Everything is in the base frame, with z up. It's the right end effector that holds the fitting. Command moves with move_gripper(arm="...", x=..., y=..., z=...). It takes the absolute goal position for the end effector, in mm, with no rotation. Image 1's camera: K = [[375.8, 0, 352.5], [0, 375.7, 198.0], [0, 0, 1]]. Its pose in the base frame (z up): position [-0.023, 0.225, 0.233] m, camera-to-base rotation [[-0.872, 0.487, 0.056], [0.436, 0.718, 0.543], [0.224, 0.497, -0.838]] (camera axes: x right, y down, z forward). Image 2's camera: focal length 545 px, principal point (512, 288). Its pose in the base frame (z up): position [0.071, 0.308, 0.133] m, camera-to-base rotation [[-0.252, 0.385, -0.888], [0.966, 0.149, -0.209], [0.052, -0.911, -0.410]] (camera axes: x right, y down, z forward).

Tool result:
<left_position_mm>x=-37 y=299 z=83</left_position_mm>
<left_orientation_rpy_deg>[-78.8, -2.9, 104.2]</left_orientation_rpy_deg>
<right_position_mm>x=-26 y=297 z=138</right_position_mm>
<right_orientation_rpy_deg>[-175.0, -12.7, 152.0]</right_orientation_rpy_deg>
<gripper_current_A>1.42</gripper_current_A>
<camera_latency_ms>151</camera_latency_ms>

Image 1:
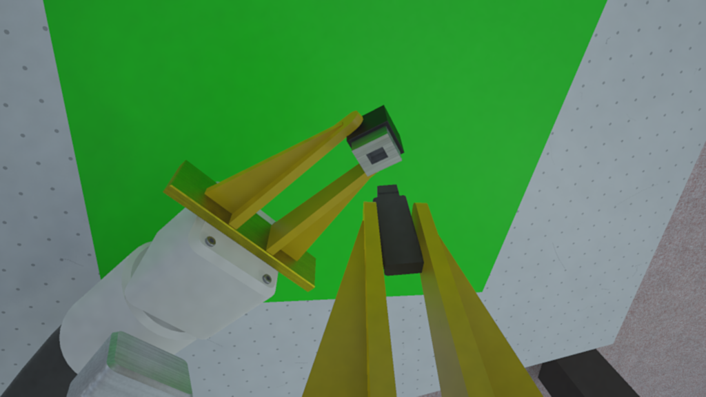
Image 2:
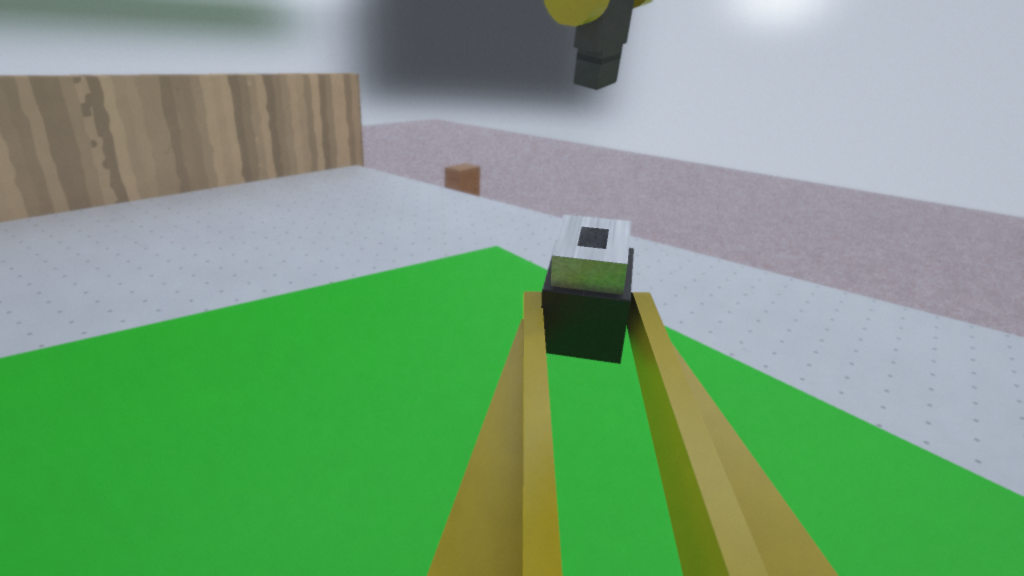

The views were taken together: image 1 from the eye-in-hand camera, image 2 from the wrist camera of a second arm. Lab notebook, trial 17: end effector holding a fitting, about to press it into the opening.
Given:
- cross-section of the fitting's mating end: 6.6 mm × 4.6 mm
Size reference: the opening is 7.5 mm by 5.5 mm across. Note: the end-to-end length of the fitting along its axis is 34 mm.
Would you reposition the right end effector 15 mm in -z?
move_gripper(arm="right", x=-26, y=297, z=123)
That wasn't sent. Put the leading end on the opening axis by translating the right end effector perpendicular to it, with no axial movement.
move_gripper(arm="right", x=-24, y=299, z=137)
